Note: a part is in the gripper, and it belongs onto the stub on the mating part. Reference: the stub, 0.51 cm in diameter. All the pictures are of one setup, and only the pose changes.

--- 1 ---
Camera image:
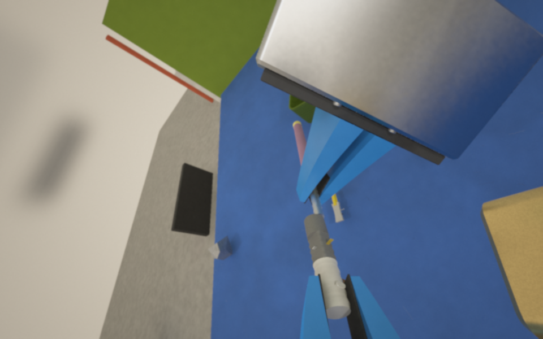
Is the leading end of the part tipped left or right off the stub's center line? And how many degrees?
2 deg left

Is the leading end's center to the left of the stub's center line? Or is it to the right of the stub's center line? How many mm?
3 mm left

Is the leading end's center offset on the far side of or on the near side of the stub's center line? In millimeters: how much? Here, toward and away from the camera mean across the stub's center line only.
1 mm to the near side

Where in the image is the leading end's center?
(313, 220)

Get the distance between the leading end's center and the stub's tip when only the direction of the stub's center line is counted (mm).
3

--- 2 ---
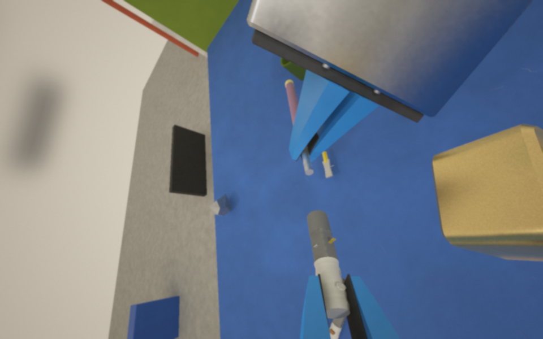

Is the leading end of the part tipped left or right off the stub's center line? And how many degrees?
1 deg right

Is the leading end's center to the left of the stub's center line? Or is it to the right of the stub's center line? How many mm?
1 mm left

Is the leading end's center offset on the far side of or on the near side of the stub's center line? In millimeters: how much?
3 mm to the far side

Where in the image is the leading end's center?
(317, 216)

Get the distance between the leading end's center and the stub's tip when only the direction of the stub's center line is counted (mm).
30

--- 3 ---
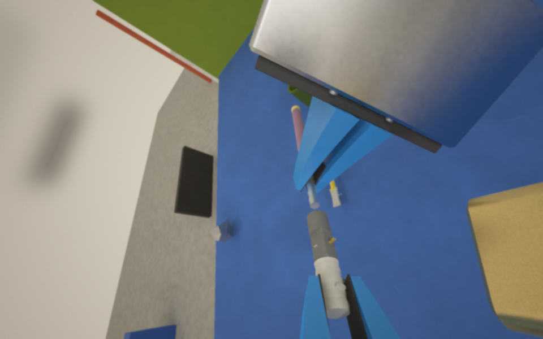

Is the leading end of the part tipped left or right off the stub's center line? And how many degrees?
0 deg

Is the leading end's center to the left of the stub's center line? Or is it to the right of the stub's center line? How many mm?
0 mm

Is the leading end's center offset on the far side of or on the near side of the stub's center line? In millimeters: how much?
0 mm

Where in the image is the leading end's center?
(317, 216)

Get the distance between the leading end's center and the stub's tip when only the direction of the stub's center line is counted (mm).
8

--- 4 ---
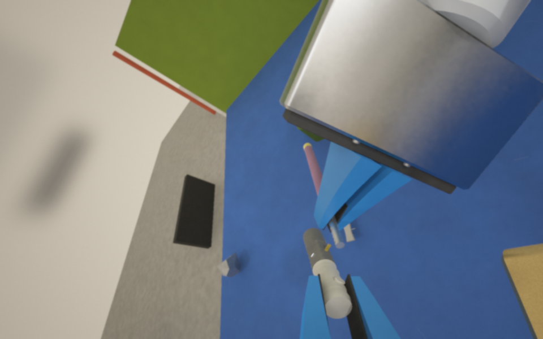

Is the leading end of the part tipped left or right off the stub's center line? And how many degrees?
6 deg left

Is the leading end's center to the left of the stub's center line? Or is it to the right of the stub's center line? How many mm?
13 mm left

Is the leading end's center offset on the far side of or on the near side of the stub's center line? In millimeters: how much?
13 mm to the near side

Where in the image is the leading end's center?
(312, 236)

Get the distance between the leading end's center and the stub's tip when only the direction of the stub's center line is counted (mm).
1

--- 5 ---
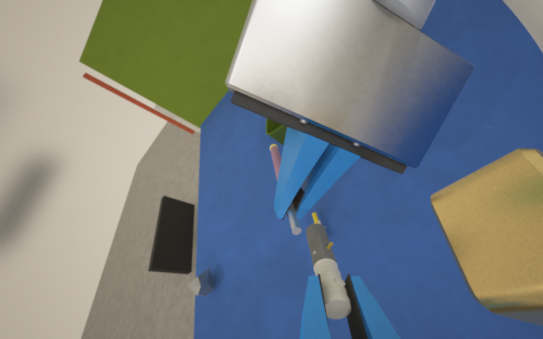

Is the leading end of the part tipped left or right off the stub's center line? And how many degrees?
4 deg right

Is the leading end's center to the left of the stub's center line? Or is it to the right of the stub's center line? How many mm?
10 mm right

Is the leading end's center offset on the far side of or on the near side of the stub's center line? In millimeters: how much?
3 mm to the far side

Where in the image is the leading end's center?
(315, 231)

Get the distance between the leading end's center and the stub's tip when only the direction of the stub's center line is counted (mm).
1

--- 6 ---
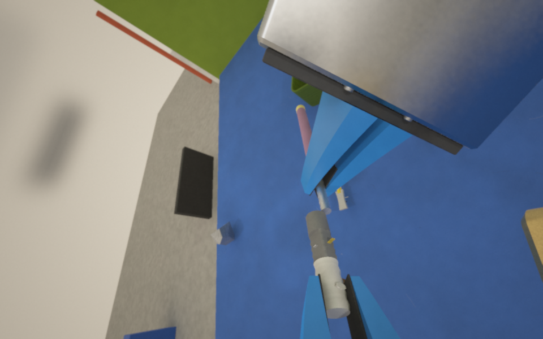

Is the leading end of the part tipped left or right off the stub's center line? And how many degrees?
1 deg left

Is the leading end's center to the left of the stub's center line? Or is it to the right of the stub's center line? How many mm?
6 mm left

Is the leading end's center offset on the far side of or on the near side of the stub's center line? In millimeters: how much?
3 mm to the far side

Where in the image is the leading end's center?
(315, 217)

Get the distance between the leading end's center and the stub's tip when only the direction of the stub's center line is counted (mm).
0

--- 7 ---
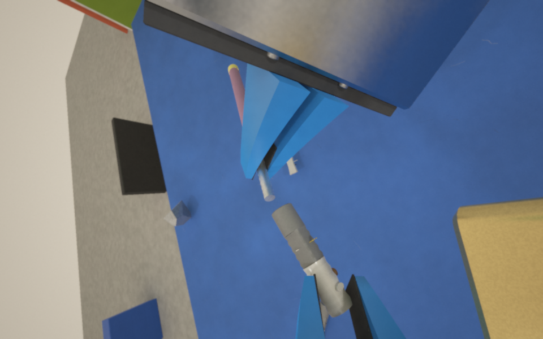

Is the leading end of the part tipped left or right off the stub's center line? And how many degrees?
14 deg left

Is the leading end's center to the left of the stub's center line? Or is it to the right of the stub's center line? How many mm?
4 mm right

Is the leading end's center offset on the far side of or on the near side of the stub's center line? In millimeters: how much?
1 mm to the far side

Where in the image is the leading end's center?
(281, 209)

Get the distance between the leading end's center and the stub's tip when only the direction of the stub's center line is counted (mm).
7

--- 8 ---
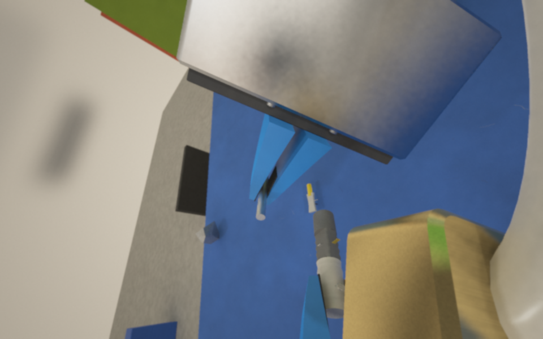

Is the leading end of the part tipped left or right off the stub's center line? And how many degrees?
3 deg right

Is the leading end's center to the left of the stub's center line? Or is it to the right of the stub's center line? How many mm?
33 mm right

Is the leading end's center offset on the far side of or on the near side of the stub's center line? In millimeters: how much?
2 mm to the near side

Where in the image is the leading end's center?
(323, 216)

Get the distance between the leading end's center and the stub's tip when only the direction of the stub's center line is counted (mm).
2
